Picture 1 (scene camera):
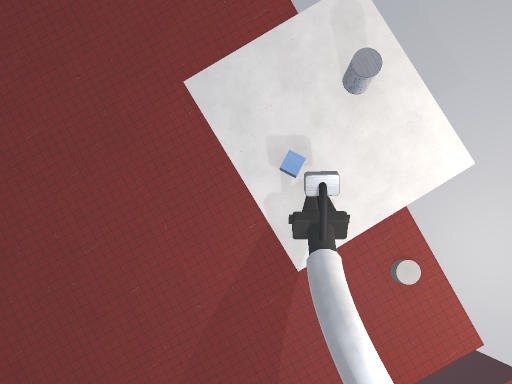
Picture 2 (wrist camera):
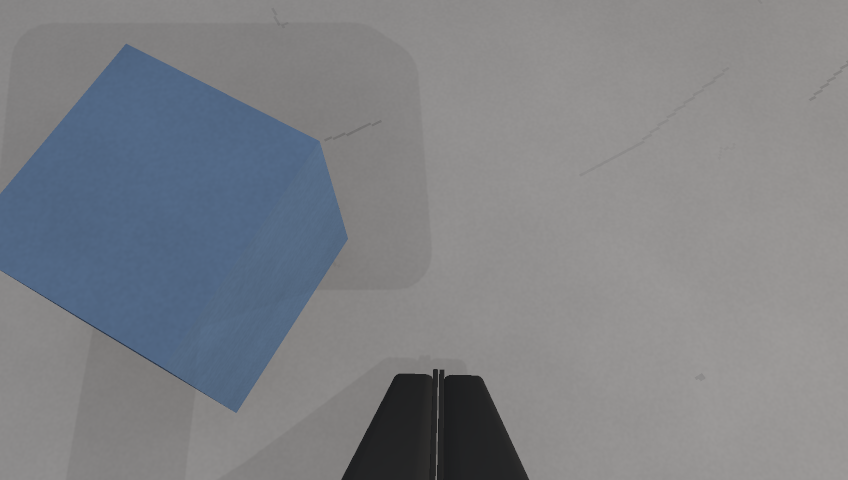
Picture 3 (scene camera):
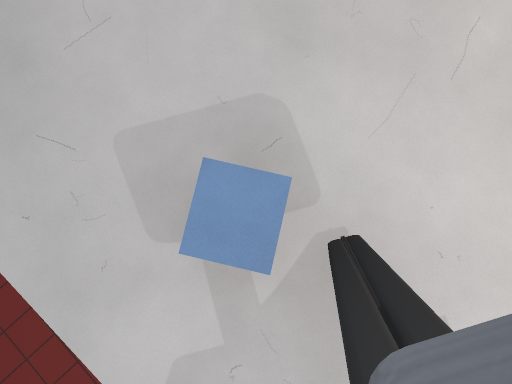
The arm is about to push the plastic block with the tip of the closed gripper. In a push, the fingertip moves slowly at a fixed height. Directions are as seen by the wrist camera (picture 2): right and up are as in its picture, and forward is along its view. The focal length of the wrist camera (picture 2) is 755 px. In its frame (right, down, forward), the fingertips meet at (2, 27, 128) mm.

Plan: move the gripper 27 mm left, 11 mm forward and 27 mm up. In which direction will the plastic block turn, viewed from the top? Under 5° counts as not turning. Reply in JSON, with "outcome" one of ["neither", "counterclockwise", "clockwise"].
{"outcome": "counterclockwise"}

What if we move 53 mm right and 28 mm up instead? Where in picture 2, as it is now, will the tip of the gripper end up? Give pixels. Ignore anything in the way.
(751, 235)

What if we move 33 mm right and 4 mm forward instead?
(626, 394)
